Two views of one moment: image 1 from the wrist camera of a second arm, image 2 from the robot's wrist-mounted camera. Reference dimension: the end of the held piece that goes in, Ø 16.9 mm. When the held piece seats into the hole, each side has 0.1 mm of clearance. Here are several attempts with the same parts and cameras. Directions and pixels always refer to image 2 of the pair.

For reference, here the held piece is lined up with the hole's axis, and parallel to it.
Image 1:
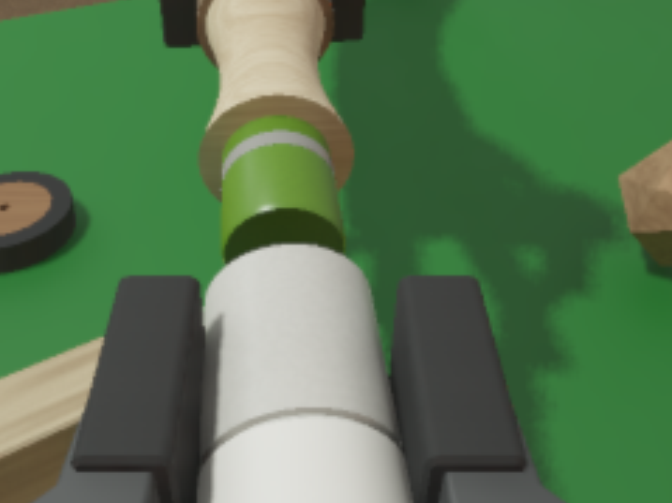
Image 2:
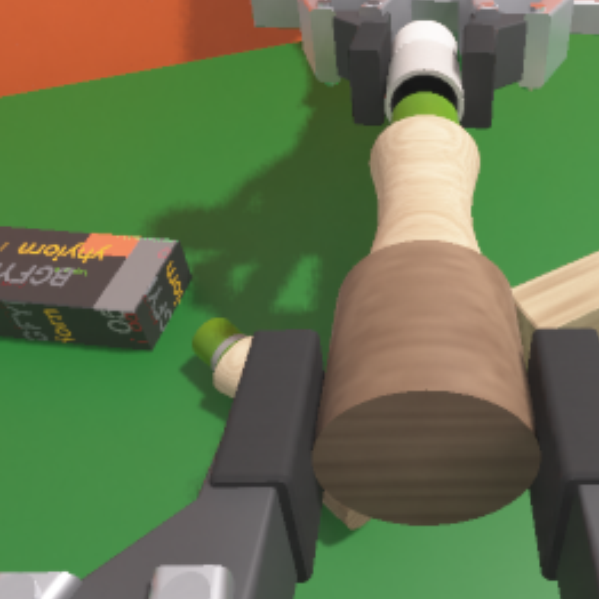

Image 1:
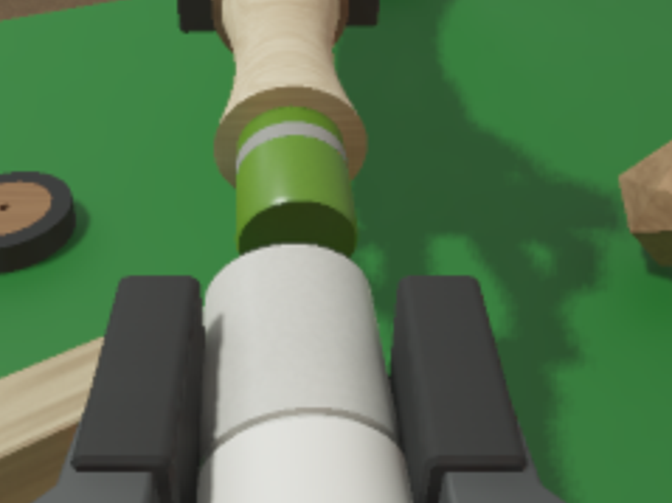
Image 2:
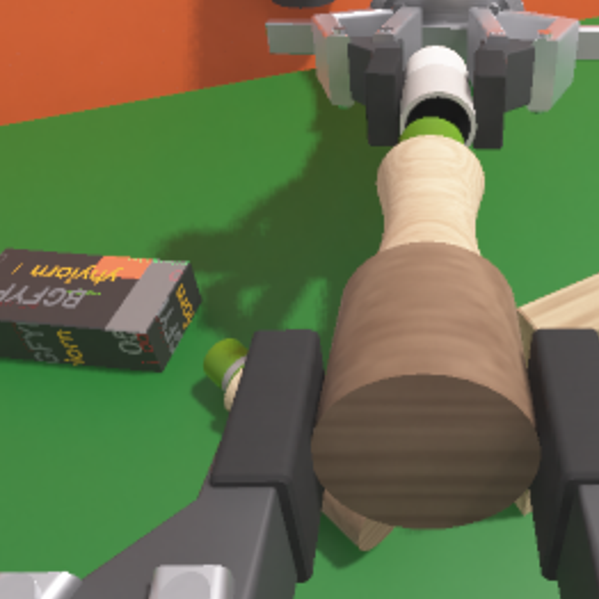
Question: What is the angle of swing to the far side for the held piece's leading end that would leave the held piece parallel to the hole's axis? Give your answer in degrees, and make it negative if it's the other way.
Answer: -2.4
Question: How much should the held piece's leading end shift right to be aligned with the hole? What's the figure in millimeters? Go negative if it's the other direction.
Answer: 2
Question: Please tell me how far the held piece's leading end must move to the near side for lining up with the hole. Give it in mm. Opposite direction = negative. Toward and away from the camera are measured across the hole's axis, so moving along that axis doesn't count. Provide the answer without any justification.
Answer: 0
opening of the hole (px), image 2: (438, 127)
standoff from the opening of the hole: 11 mm

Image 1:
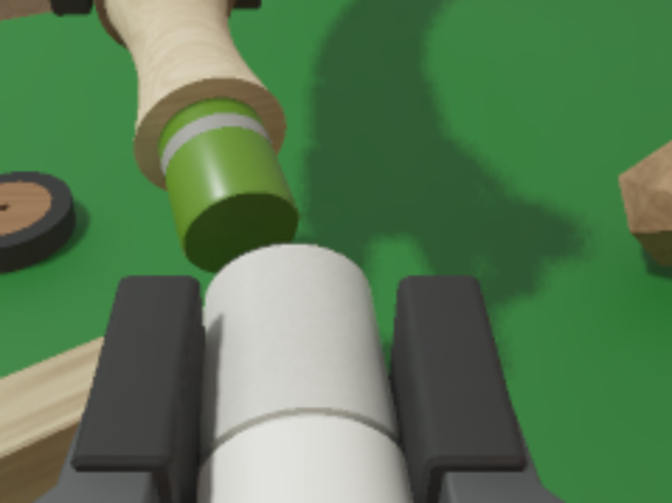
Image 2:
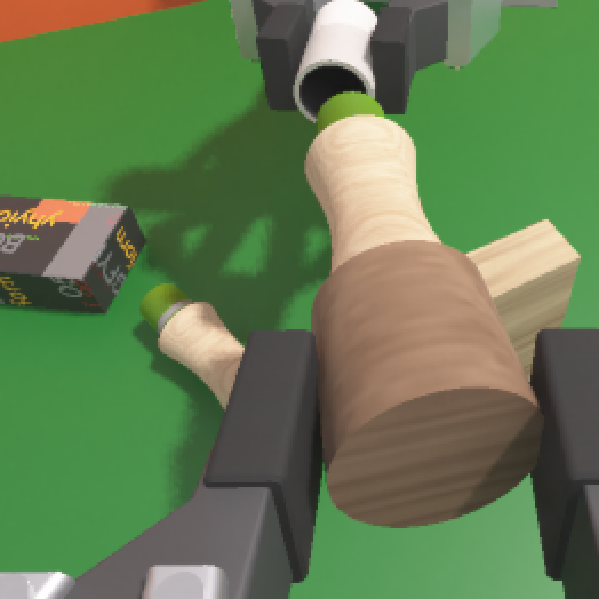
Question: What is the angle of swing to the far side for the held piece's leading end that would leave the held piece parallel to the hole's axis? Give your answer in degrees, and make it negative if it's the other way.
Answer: -8.3
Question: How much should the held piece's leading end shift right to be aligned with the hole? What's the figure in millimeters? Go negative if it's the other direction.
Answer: -5
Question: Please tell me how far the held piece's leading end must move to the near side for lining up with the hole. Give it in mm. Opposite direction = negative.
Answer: -2
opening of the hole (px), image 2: (333, 95)
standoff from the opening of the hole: 13 mm

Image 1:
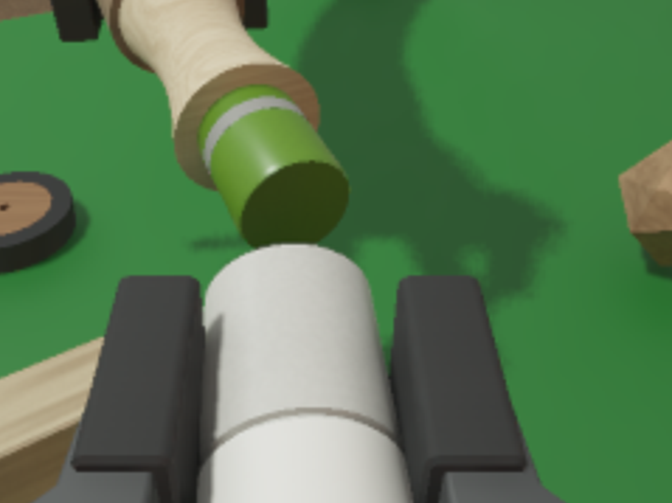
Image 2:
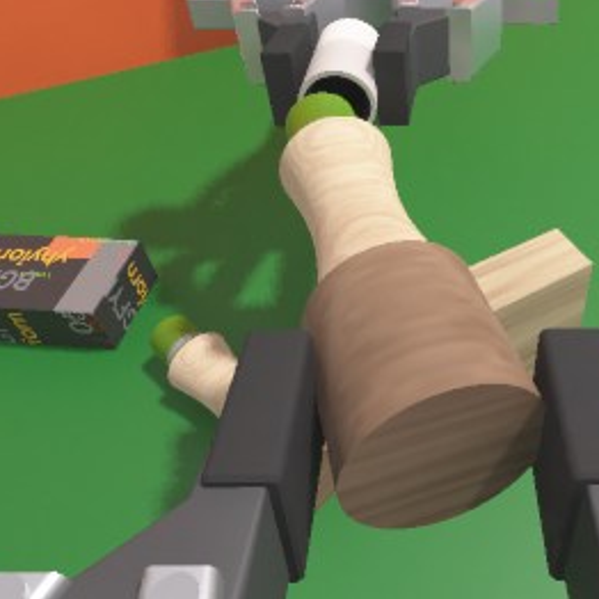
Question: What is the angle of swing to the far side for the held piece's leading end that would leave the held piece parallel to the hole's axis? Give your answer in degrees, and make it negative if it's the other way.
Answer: -5.7
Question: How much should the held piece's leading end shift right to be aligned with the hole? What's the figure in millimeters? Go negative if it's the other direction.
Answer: 3
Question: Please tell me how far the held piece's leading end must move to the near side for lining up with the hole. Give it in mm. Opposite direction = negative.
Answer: -2
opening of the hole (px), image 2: (337, 106)
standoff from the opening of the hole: 14 mm

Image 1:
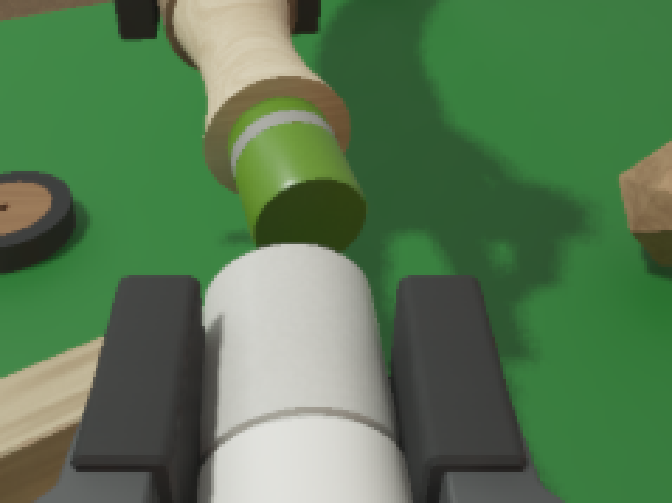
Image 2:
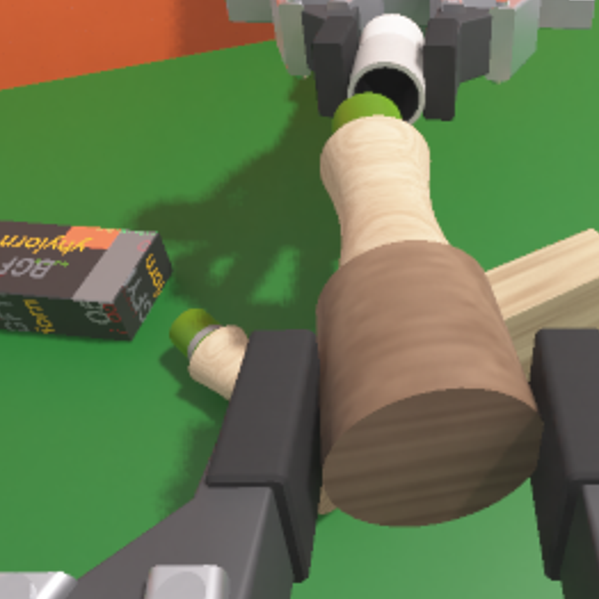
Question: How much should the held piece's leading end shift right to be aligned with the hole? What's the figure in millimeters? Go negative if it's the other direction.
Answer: 4
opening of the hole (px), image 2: (386, 98)
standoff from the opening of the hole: 14 mm

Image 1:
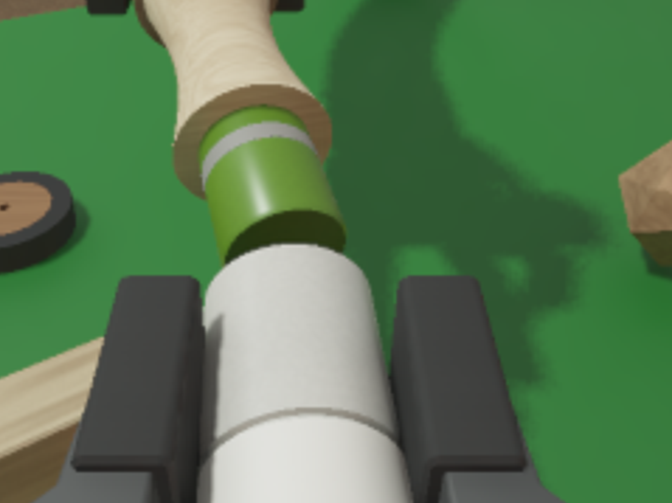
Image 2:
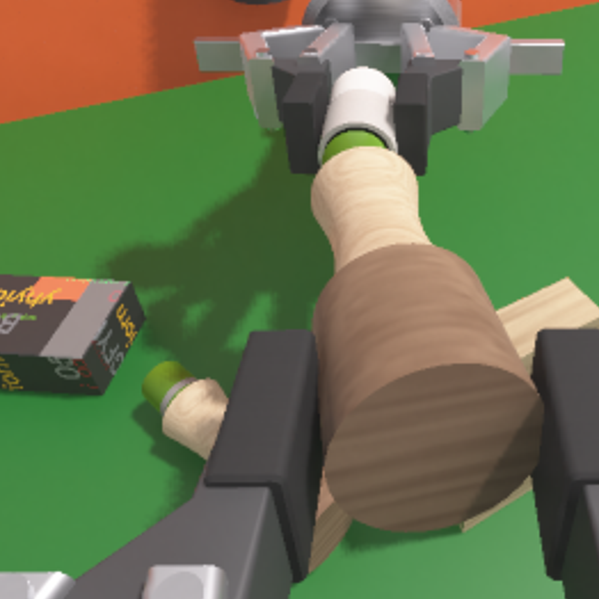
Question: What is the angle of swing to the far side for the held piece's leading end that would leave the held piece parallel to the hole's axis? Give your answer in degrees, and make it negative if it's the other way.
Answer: -7.5
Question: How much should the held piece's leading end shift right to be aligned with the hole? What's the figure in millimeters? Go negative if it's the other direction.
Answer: 1
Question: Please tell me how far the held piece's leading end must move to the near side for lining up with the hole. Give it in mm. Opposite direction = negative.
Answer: -2
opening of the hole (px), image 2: (357, 157)
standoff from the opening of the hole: 6 mm
